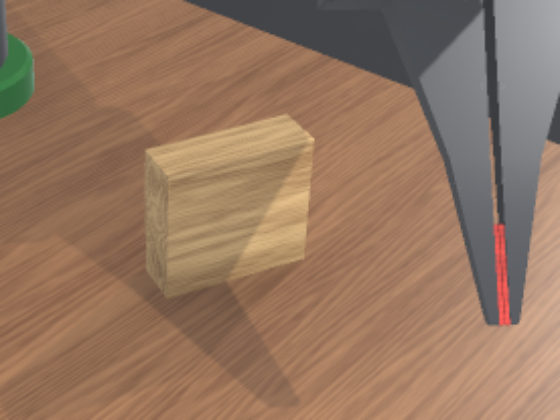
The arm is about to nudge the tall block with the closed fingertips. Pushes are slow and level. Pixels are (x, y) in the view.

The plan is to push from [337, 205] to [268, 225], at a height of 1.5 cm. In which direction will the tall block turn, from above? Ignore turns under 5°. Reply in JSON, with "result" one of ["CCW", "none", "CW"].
{"result": "none"}
